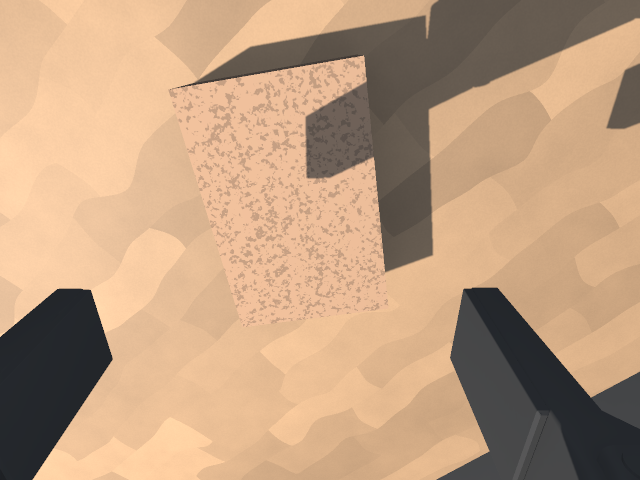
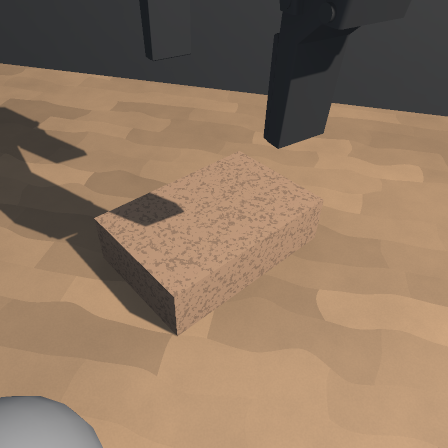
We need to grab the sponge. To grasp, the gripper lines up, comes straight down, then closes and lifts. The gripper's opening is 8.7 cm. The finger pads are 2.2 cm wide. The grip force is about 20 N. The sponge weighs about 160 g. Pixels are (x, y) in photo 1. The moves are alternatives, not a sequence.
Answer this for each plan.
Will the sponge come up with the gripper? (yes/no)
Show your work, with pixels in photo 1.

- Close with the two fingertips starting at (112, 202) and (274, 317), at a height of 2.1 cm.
Way in: a finger hits the sponge at (290, 317).
Answer: no

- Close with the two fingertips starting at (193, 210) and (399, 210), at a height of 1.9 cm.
Way in: clear.
The fingers overlap it by 1.0 cm from their tips.
Width at the pads: 7.0 cm
Once gripped, the pads press on it about 10° from head-on.
Weight: about 160 g
Center of mass: (295, 200), 0.3 cm horizontally from the middle of where it's gripped
The pads can hold that.
Answer: yes

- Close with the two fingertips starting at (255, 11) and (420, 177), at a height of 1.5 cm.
Way in: clear.
The fingers overlap it by 1.4 cm from their tips.
They meet a corner or a slope.
That's too steep for friction to hold.
Answer: no
